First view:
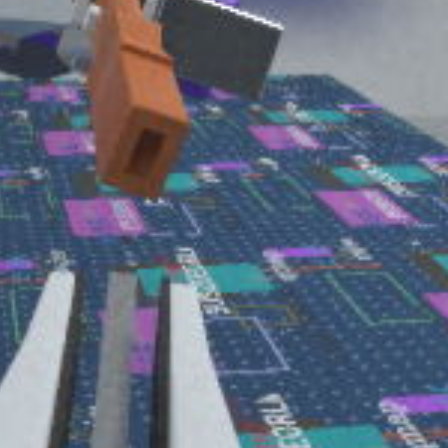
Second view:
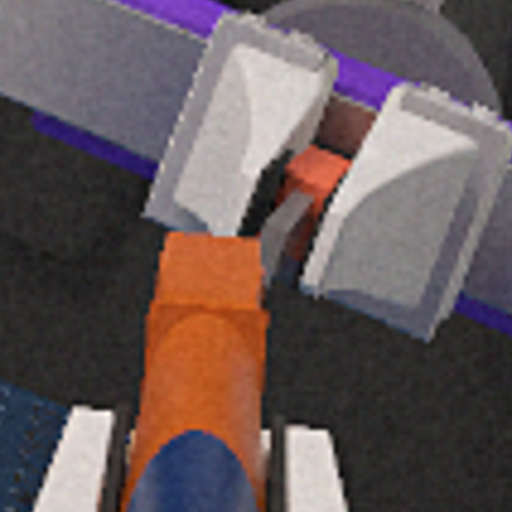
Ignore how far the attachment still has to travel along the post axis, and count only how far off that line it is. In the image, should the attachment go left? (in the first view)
Yes

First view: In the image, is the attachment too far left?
No

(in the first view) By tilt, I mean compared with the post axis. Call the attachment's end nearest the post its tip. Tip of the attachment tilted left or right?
Right

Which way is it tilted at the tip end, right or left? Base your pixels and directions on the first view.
right
